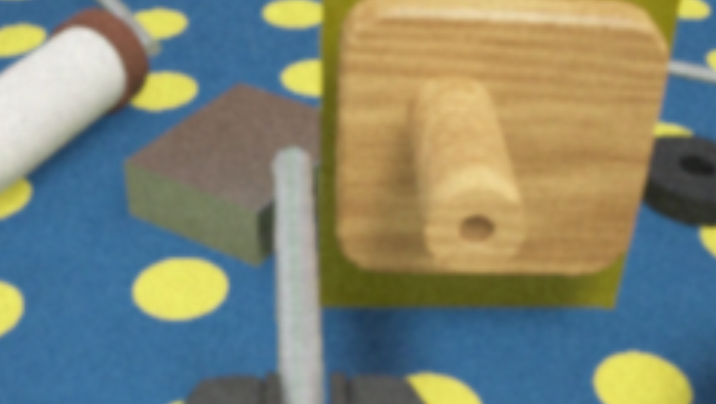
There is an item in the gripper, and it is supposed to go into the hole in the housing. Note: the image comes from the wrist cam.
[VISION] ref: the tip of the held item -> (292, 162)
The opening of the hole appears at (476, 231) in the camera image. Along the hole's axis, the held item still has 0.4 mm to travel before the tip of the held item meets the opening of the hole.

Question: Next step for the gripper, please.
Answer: Swing the item's tail end 8° towards the camera, pivoting on its leading end. Shift the item 2.10 cm right and 1.35 cm away from the camera. Then guide it straight in.
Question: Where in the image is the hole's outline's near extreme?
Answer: (475, 216)
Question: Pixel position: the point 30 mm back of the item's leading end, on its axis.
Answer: (300, 359)
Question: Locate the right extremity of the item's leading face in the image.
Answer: (310, 159)
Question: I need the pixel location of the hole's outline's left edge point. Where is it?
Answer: (458, 233)
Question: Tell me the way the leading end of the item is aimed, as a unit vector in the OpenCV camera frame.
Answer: [-0.04, -0.81, 0.58]
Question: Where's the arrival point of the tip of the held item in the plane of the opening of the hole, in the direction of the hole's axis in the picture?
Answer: (292, 160)
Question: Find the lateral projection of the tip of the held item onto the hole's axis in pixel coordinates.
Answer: (476, 233)
